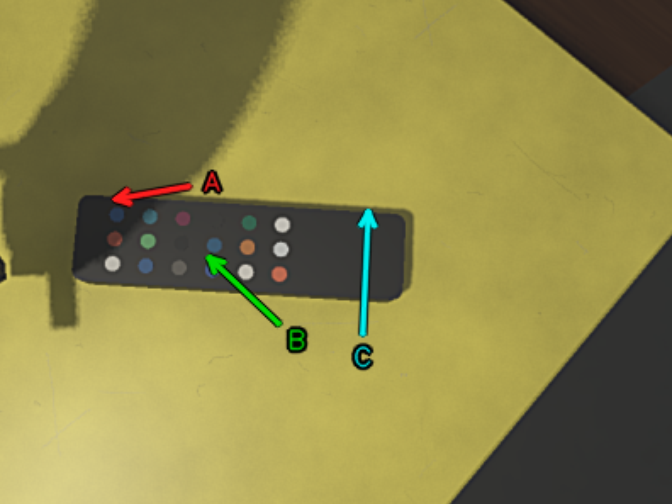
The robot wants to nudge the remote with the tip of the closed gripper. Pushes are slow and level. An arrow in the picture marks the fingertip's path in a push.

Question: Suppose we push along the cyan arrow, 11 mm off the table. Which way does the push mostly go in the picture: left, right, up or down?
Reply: up

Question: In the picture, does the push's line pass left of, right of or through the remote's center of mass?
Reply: Right of it

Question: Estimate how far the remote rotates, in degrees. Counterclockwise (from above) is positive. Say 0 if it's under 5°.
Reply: 27
